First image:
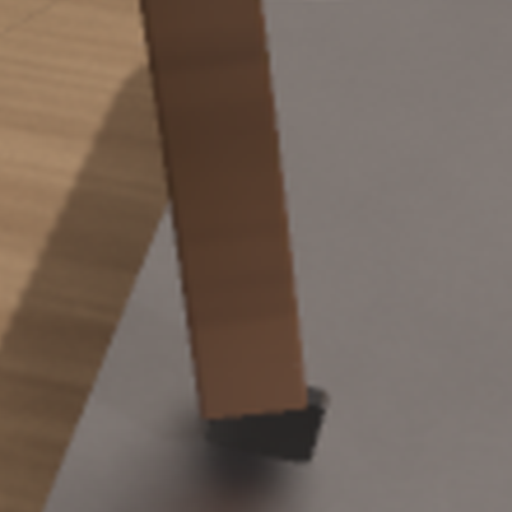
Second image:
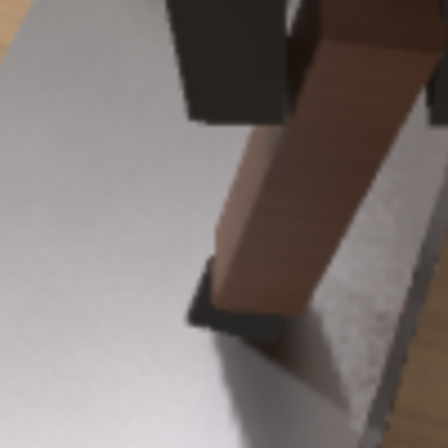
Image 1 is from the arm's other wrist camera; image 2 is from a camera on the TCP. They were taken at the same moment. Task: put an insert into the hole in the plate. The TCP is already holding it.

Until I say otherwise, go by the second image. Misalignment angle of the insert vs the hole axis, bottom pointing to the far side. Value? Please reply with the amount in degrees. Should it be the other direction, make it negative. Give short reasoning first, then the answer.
Bottom at (260, 270)
30 mm back along its center line: (328, 115)
If it were straight, that would be at (263, 28)
The difference has a component of 72.4 px to the near side
At about 9.23 px/mm, that's 72.4 / 9.23 = 7.8 mm
Its rear end leans asin(7.8 / 30) = 15° that way, so its bottom points to the far side
Answer: 15
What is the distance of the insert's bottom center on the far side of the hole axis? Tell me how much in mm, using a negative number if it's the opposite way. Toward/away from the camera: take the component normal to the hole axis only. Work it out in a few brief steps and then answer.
The second image: bottom at (260, 270), hole at (242, 298)
The first image: bottom at (251, 387), hole at (267, 416)
Let g be the gap along the axis, d the offset away from the second image's camera, and s the offset to the right in the second image
s ≈ 1.6 mm
In the second image it looks 2.5 mm out along the axis: 0.62 g + 0.79 d - 0.01 s = 2.5
In the first image it looks 2.1 mm out along the axis: 0.71 g - 0.7 d - 0.1 s = 2.1
Solving: g = 3.6 mm, d = 0.4 mm
Answer: 0.4
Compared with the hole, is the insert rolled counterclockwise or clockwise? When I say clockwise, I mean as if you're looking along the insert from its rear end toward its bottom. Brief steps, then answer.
Across its bottom, its midline runs from (213, 266) to (306, 274)
Matched to the hole, that would run from (216, 254) to (304, 286)
So it's rolled about 16° counterclockwise
Answer: counterclockwise
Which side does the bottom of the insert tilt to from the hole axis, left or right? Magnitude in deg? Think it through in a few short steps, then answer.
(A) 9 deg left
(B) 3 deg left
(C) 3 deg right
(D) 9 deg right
Bottom at (260, 270)
30 mm back along its center line: (328, 115)
If it were straight, that would be at (263, 28)
The difference has a component of 64.8 px right
At about 13.43 px/mm, that's 64.8 / 13.43 = 4.8 mm
Its rear end leans asin(4.8 / 30) = 9° that way, so its bottom points left
Answer: A
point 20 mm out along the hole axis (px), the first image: (289, 221)
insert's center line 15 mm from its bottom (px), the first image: (229, 211)
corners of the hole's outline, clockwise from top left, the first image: (226, 368), (331, 391), (309, 465), (201, 442)
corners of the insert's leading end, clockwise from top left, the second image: (214, 224), (306, 232), (305, 316), (212, 309)
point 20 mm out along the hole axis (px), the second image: (242, 150)
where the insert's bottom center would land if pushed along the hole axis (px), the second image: (259, 294)
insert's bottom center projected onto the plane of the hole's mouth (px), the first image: (247, 419)
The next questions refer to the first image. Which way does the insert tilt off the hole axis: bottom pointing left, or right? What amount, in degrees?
11 deg right
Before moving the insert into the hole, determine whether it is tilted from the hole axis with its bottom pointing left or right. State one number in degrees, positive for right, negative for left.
11
